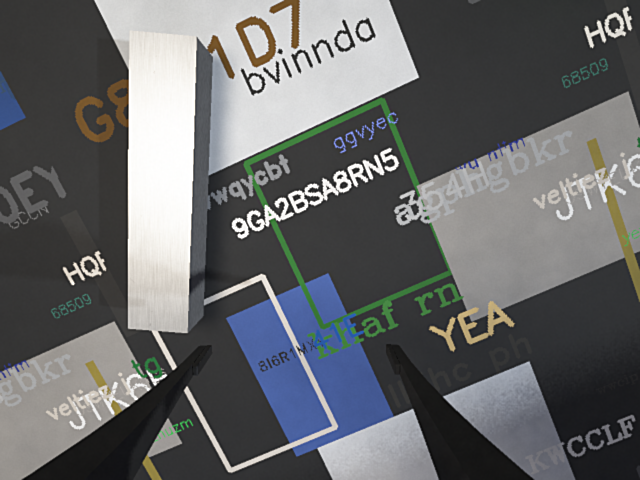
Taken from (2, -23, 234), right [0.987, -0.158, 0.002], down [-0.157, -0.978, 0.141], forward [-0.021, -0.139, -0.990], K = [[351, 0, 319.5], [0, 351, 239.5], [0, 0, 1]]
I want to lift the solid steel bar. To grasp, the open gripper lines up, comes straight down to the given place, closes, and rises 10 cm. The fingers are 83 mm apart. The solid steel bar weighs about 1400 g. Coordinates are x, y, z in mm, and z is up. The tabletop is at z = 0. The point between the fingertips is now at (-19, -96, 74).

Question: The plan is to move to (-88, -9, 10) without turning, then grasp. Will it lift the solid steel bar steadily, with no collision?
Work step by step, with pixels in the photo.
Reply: Open fingertips: (108, 190) and (240, 189)
Their height above the table: 10 mm
Way in: clear.
The fingers overlap it by 19 mm from their tips.
Width at the pads: 36 mm
Once gripped, the pads press on it about 5° from head-on.
Weight: about 1400 g
Center of mass: (170, 190), 0 mm horizontally from the middle of where it's gripped
The pads can hold that.
Answer: Yes

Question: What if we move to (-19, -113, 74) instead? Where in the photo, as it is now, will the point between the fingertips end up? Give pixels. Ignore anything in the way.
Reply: (305, 382)

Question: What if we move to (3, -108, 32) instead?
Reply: (343, 330)
